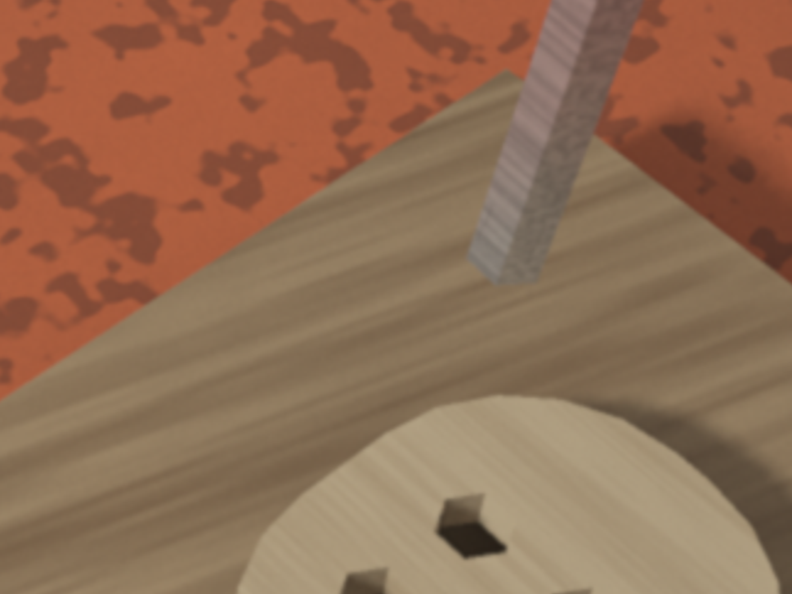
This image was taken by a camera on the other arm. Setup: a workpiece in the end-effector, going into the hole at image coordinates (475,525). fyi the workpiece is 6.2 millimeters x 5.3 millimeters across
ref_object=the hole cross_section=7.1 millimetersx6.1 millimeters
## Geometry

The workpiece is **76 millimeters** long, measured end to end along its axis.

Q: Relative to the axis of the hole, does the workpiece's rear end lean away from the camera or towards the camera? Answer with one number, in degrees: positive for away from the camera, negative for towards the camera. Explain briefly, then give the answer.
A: If it were straight, the workpiece would be seen about 42° from end-on
It's seen about 43° from end-on
Its rear end leans 43 - 42 = 1° away from the camera, so its leading end points towards the camera
Answer: 1

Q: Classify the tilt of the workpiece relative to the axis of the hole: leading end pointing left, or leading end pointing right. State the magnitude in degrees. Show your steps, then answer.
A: Leading end at [505, 259]
20 mm back along its center line: [577, 55]
If it were straight, that would be at [551, 54]
The difference has a component of 25.9 px right
At about 15.64 px/mm, that's 25.9 / 15.64 = 1.7 mm
Its rear end leans asin(1.7 / 20) = 5° that way, so its leading end points left
Answer: 5° left

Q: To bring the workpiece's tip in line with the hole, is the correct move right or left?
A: Right

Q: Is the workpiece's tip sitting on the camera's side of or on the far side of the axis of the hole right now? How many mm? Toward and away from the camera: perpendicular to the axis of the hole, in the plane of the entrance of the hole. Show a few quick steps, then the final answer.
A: Leading end at [505, 259], hole at [475, 525]
Gap along the axis ≈ 29.2 mm
Pushed straight in, it lands at [454, 487]
Its miss has a component of 32.3 px away from the camera
Scale that way ≈ 9.81 px/mm
Offset = 32.3 / 9.81 = 3.3 mm
Answer: 3.3 mm to the far side
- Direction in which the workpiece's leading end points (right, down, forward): [-0.11, 0.56, 0.82]
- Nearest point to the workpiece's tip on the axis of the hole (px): [530, 300]
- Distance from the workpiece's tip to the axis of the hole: 4.1 mm
